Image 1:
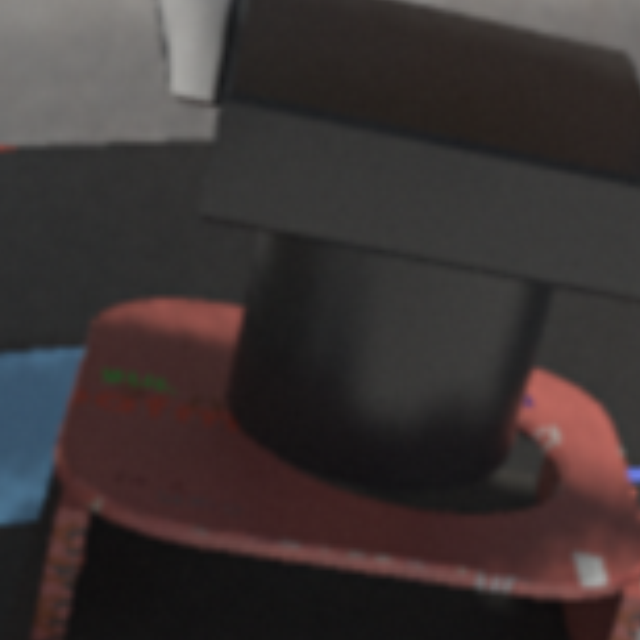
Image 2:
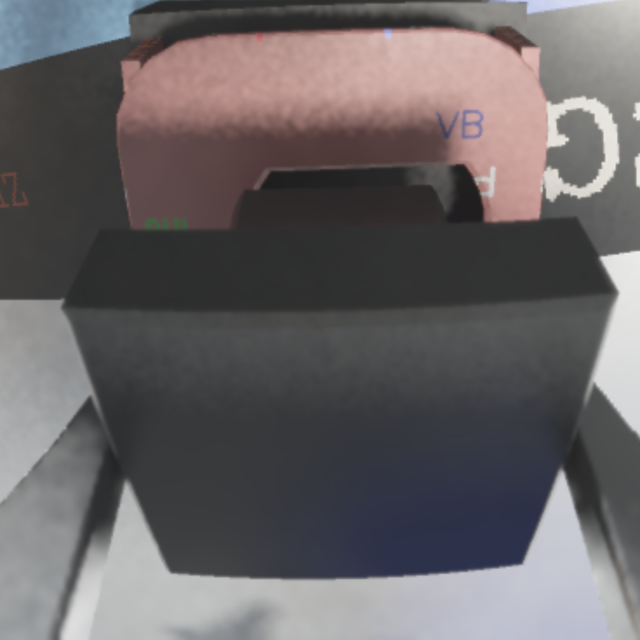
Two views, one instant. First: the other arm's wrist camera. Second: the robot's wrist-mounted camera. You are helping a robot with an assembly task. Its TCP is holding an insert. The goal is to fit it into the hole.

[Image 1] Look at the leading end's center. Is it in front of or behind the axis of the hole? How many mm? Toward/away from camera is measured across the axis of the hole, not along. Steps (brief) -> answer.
Image 1: leading end at (371, 416), hole at (409, 436)
Image 2: leading end at (338, 241), hole at (369, 237)
Let g be the gap along the axis, d the offset away from image 1's camera, and s the offset to the right in image 1
s ≈ -5.1 mm
In image 1 it looks 1.4 mm out along the axis: 0.92 g + 0.39 d = 1.4
In image 2 it looks -0.1 mm out along the axis: 0.5 g - 0.83 d + 0.22 s = -0.1
Solving: g = 1.6 mm, d = -0.3 mm
=> In front, 0.3 mm
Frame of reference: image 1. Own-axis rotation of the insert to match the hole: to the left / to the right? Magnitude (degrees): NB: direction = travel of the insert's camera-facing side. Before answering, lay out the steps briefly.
Across its leading end, its midline runs from (225, 392) to (510, 438)
Matched to the hole, that would run from (225, 392) to (510, 438)
So it's rolled about 0°
=> 0 deg
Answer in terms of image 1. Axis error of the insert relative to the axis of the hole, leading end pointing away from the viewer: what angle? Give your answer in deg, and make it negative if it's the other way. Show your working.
If it were straight, the insert would be seen about 67° from end-on
It's seen about 62° from end-on
Its back end leans 67 - 62 = 5° toward the viewer, so its leading end points away from the viewer
=> +5
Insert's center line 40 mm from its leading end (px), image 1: (442, 124)
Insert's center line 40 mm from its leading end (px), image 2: (343, 437)
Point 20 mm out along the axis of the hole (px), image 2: (379, 308)
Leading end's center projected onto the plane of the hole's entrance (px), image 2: (338, 236)
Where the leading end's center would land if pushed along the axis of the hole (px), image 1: (368, 428)
